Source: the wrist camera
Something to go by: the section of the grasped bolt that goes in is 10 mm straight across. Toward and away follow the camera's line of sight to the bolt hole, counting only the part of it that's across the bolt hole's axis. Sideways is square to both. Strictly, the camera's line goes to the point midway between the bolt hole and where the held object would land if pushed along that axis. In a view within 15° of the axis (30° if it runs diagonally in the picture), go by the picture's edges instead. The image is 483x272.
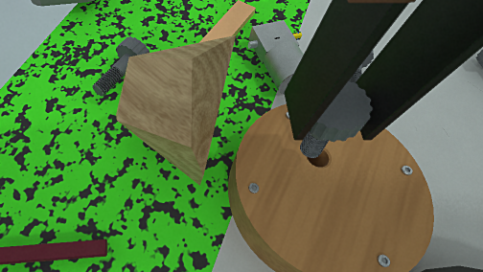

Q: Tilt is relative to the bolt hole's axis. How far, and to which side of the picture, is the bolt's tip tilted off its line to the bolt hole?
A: 4° to the right
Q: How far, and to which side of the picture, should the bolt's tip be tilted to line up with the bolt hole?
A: 4° to the left
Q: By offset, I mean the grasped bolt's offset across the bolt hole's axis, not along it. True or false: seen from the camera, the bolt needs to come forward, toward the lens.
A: False
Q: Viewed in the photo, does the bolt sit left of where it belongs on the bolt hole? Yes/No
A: Yes
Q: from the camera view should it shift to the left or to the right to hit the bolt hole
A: to the right
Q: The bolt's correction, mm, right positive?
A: 4.9 mm
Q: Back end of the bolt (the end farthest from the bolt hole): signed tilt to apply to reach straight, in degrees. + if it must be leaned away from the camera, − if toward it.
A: 5°
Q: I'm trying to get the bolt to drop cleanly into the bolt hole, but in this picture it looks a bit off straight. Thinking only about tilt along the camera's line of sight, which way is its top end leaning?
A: Toward the camera
